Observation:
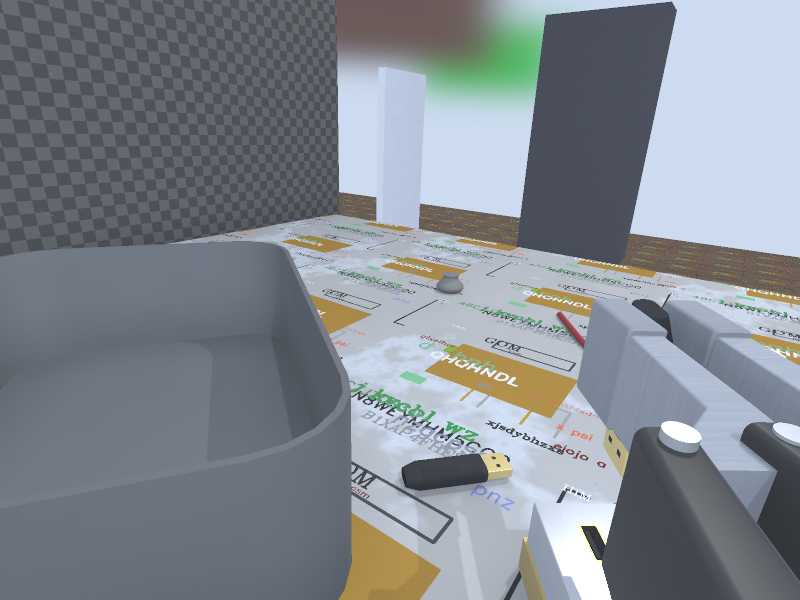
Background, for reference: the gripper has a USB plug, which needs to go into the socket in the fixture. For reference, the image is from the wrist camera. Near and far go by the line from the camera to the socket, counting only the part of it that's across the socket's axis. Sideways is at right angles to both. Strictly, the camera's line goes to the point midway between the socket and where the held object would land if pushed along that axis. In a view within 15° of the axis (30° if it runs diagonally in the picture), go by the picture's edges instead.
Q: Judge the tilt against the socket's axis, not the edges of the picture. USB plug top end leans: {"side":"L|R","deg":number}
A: {"side":"L","deg":2}

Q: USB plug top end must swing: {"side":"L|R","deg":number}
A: {"side":"R","deg":2}

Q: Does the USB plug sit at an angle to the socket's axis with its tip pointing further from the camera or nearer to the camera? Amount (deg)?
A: further, 9 degrees

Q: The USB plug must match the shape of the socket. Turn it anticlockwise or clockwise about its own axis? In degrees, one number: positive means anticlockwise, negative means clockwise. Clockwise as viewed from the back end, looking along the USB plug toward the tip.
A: -1

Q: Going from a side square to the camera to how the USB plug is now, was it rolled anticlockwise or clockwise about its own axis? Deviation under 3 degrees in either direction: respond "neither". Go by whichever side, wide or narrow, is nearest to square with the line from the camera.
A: anticlockwise

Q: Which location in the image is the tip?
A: [619, 460]

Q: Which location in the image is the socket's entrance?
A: [596, 542]

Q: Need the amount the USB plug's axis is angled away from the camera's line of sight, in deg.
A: 47 degrees

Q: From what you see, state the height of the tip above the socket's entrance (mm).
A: 31 mm

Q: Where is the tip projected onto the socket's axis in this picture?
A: [616, 460]

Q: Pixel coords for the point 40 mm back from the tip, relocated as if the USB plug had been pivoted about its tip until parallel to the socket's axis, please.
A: [651, 331]

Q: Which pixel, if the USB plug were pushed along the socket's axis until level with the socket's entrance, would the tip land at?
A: [599, 543]
